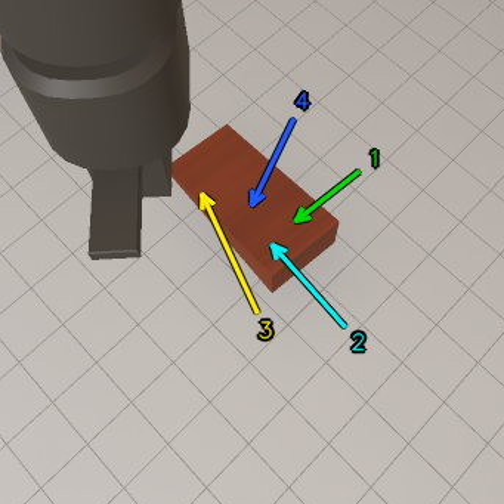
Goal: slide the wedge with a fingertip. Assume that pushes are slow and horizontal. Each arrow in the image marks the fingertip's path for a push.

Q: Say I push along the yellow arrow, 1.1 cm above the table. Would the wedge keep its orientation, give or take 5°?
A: No
